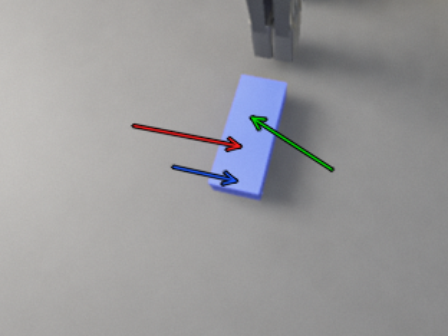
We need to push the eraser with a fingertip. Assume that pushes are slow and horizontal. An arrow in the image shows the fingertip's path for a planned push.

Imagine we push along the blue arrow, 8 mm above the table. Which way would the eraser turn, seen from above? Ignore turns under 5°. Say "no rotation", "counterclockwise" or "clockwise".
counterclockwise
